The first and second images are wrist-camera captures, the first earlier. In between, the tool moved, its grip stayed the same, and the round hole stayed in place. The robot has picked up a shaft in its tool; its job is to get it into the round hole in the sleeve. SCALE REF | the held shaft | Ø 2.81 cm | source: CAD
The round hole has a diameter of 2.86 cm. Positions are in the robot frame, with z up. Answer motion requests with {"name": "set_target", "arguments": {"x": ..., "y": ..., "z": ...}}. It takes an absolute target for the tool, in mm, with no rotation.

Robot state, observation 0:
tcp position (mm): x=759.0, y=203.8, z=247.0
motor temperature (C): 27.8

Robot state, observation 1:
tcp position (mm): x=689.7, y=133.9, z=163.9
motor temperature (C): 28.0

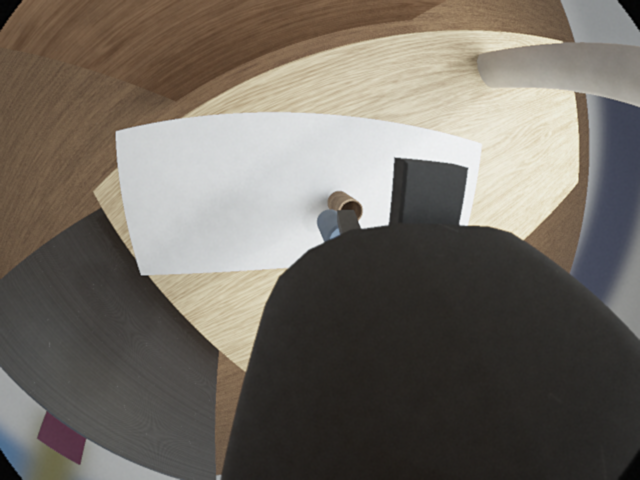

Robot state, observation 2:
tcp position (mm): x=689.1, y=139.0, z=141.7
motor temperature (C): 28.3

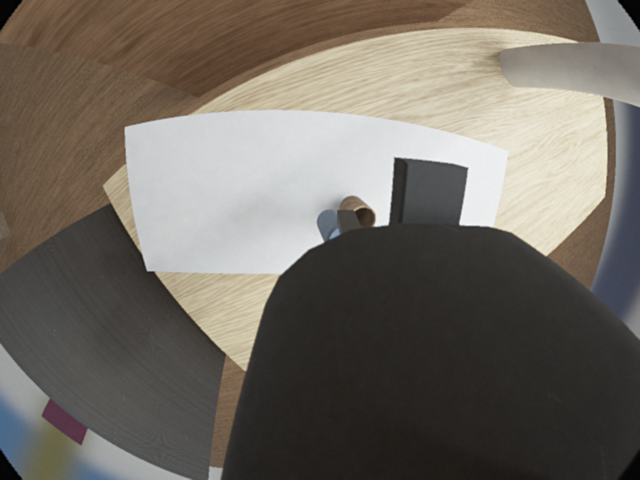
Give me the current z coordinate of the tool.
141.7

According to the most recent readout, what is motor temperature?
28.3 C

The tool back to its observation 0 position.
{"name": "set_target", "arguments": {"x": 759.0, "y": 203.8, "z": 247.0}}

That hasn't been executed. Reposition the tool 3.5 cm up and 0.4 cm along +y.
{"name": "set_target", "arguments": {"x": 689.1, "y": 143.0, "z": 176.7}}
